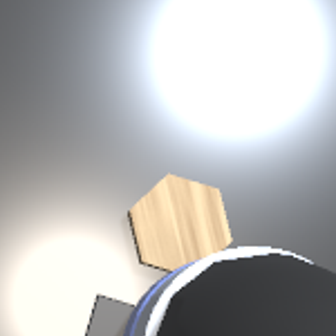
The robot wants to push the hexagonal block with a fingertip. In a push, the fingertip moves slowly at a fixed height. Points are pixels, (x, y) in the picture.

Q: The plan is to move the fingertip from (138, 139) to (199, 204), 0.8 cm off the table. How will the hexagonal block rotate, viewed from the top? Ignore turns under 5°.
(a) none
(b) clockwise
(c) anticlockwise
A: b
